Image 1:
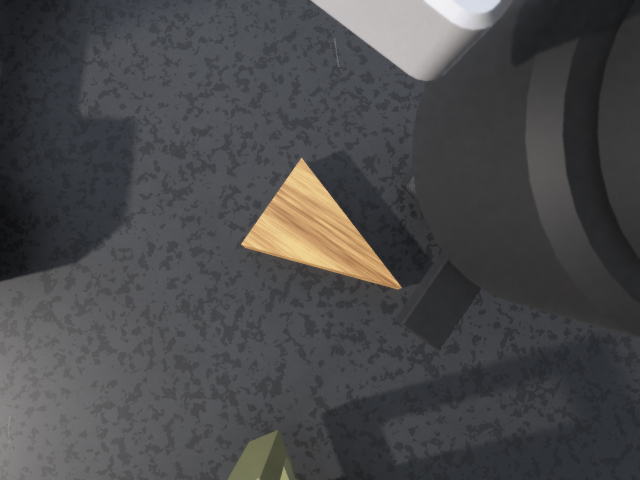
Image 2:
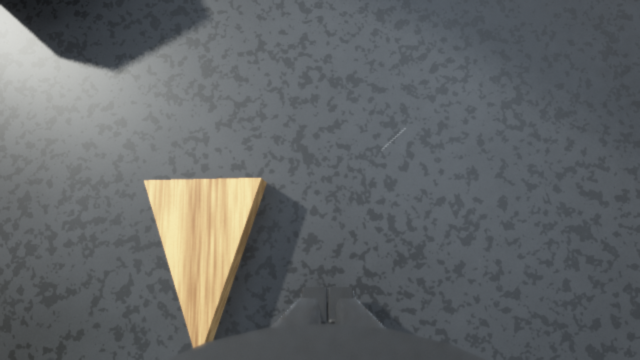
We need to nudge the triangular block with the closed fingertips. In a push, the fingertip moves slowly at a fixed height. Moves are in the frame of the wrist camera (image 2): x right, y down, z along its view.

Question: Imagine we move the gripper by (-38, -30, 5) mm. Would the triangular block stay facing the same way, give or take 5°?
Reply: No.

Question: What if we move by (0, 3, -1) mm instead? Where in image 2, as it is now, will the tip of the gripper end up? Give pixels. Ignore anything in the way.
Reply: (327, 306)

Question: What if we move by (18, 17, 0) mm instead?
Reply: (377, 343)

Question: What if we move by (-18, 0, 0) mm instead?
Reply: (278, 296)

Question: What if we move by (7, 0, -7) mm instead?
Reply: (347, 302)
